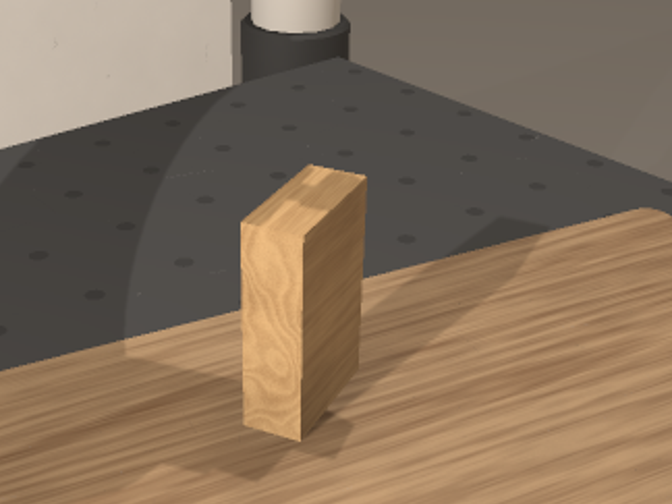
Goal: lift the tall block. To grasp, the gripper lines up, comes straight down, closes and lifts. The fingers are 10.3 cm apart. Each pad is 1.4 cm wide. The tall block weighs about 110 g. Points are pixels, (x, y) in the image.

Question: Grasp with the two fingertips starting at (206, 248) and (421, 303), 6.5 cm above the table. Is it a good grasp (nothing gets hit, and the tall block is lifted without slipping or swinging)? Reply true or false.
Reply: true
